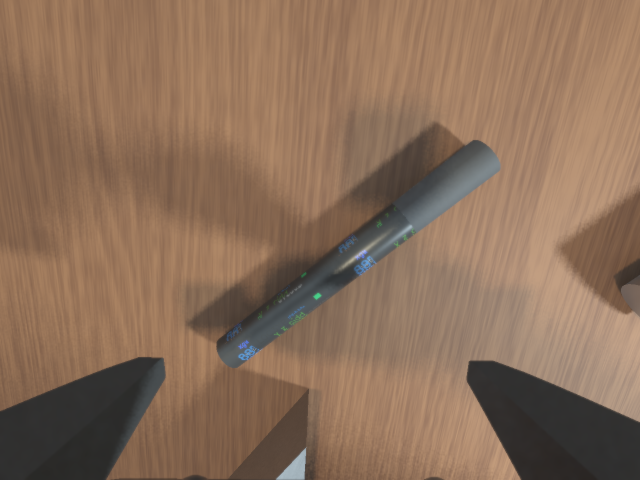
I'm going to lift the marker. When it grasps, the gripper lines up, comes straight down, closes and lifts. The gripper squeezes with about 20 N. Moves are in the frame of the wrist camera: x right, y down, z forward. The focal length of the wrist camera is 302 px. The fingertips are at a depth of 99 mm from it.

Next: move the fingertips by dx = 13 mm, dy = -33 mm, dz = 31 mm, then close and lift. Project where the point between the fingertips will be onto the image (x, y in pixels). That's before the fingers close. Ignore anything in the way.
[347, 260]

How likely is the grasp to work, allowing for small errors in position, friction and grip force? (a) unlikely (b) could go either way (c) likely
b
